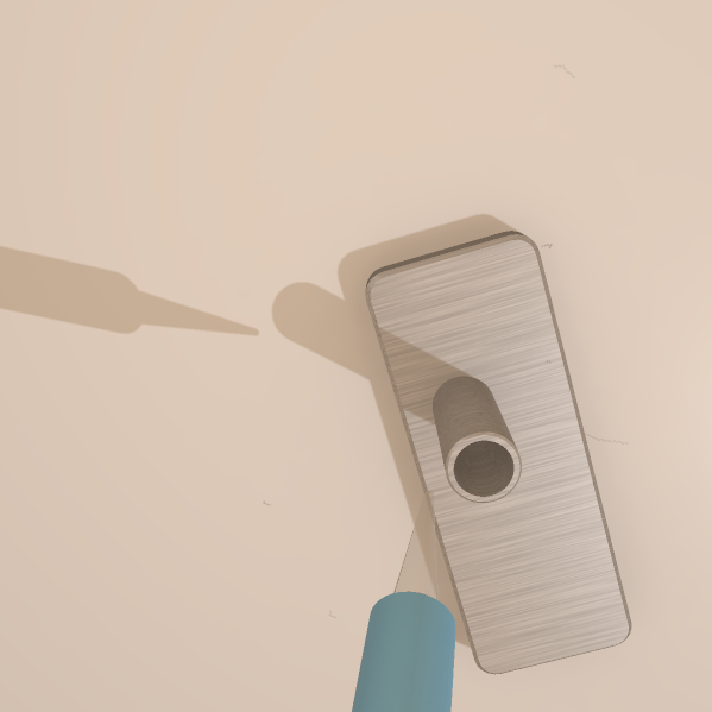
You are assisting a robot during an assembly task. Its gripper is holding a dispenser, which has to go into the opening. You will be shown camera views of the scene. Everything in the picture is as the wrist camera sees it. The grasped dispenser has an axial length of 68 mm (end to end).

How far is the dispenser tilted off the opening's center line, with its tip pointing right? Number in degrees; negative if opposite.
11
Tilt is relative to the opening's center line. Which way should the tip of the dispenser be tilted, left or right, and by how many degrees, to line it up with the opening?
Left, 11 degrees
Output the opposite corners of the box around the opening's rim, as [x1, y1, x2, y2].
[453, 440, 513, 496]
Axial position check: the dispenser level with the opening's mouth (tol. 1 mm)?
yes
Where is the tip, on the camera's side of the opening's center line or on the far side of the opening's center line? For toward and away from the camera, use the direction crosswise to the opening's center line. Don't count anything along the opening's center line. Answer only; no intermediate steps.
far side
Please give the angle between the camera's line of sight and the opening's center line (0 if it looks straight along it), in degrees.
25
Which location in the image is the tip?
(428, 494)
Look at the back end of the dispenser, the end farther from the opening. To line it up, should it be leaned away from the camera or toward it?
Toward it
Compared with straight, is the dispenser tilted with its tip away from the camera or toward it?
It's tilted with its tip toward the camera.
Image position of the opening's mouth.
(483, 468)
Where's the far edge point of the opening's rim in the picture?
(489, 495)
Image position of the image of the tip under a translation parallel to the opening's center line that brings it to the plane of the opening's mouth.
(428, 493)
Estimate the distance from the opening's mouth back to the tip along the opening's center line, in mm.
0.3
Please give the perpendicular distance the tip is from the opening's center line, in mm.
9.8
